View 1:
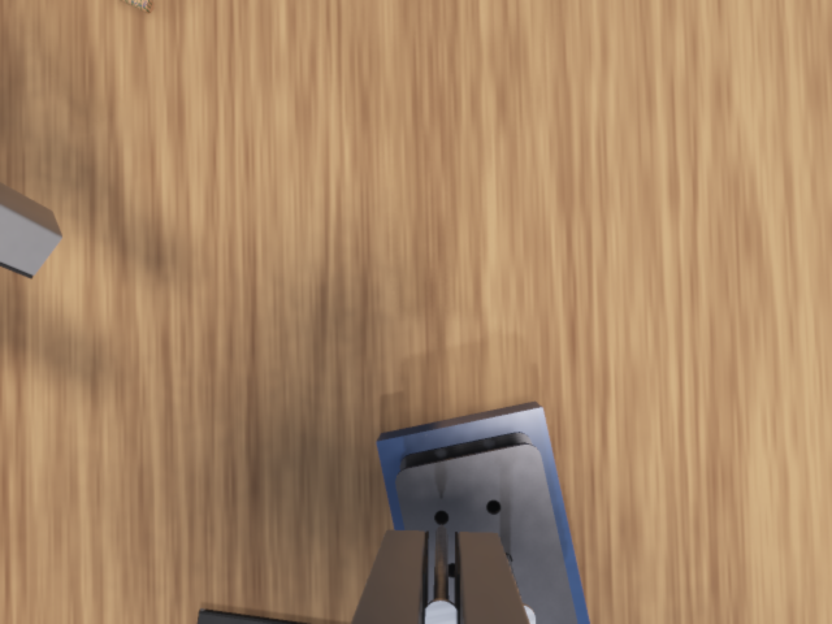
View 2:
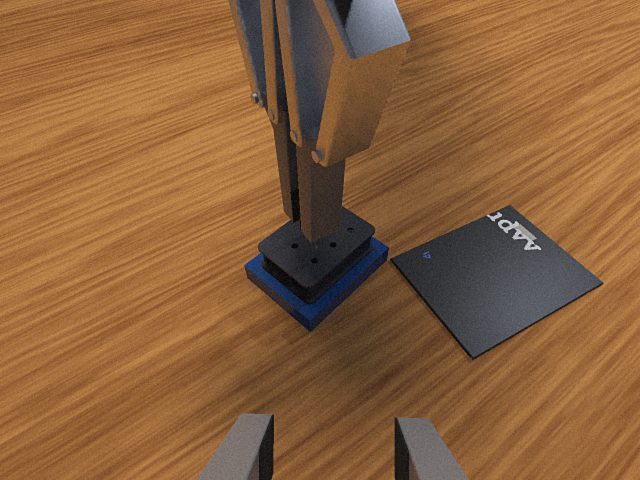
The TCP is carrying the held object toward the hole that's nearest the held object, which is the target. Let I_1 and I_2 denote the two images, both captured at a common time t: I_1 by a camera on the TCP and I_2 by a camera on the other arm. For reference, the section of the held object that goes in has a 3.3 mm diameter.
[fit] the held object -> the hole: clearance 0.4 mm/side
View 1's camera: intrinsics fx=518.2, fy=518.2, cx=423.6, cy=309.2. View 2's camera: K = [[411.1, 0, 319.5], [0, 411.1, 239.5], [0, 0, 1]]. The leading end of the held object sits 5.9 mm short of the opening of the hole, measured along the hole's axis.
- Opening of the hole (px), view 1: [441, 517]
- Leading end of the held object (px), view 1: [441, 525]
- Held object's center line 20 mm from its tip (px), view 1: [441, 556]
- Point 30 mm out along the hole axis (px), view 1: [441, 564]
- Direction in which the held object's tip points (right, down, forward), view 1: [0.04, 0.02, 1.00]
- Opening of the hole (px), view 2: [314, 260]
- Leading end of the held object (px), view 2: [314, 253]
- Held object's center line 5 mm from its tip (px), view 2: [313, 248]
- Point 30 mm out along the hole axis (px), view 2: [313, 224]
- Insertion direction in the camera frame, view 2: [0.01, 0.65, 0.76]
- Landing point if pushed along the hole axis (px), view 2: [314, 260]
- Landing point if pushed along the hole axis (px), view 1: [441, 517]
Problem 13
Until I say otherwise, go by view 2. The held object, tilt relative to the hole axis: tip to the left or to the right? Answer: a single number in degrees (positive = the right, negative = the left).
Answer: 0
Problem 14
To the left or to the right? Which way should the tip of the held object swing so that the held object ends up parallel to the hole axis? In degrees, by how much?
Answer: 0°
